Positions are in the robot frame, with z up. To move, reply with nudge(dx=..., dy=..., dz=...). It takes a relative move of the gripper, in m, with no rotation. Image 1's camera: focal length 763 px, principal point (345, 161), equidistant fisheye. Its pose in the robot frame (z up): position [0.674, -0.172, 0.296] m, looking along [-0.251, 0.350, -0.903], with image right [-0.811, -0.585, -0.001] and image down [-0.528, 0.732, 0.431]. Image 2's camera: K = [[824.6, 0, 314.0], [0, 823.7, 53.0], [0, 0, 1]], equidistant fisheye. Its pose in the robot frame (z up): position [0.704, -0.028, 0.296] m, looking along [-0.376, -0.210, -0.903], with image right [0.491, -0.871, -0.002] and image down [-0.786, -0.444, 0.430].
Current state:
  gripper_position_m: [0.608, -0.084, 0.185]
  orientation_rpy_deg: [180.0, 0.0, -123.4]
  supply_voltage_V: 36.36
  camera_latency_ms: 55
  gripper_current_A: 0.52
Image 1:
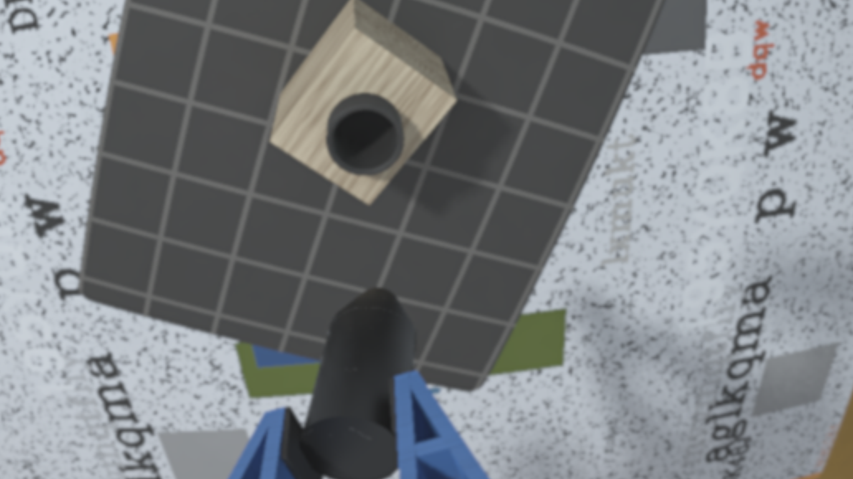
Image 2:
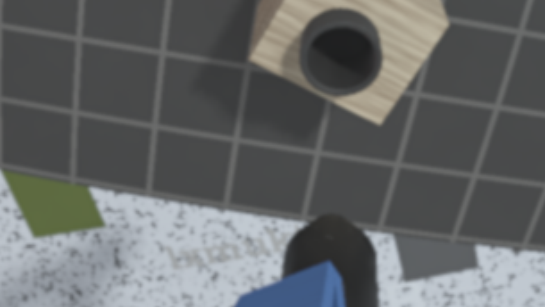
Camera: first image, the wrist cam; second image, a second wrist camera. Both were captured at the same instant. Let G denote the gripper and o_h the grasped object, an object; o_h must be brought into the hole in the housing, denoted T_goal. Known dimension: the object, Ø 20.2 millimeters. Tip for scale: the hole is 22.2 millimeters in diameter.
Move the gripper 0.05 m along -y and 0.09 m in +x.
nudge(dx=0.090, dy=-0.050, dz=0.000)
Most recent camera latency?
55 ms
